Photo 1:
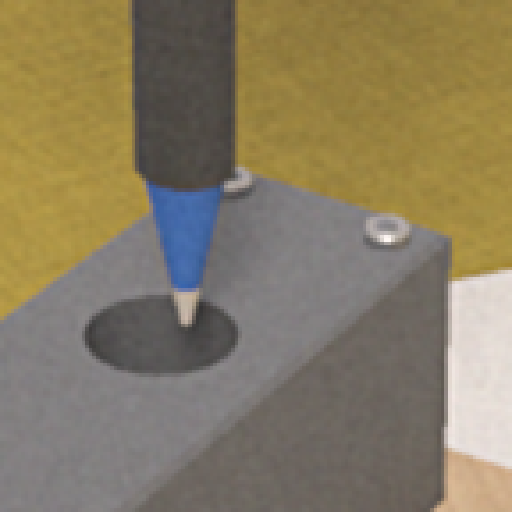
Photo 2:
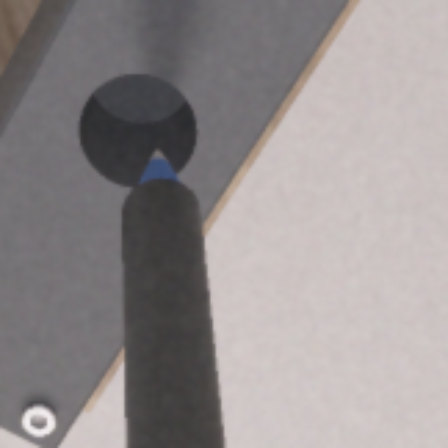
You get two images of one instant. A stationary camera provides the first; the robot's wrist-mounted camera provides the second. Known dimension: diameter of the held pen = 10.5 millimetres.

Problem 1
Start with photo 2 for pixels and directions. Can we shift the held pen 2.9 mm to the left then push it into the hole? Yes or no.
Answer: No. Tilt the held pen's back end 2° to the left and 2° toward the viewer, pivoting on its leading end. Then make that move, and push it straight in.
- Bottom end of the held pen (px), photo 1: [186, 321]
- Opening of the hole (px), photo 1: [161, 334]
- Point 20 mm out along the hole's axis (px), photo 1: [153, 170]
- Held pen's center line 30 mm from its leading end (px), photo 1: [184, 73]
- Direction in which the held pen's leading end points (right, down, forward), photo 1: [-0.12, 0.75, 0.65]
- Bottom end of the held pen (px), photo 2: [157, 153]
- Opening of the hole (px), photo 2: [138, 132]
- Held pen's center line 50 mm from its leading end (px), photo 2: [168, 332]
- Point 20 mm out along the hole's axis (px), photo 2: [135, 188]
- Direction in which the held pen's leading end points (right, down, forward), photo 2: [-0.05, -0.63, 0.77]
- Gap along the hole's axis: 2.9 mm
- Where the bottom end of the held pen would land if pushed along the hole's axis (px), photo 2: [158, 145]
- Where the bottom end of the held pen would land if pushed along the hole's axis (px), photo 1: [187, 344]
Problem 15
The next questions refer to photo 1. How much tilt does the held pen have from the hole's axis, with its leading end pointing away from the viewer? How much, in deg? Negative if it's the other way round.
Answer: 2
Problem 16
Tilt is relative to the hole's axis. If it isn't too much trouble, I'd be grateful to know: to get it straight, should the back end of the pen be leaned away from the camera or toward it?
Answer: Away
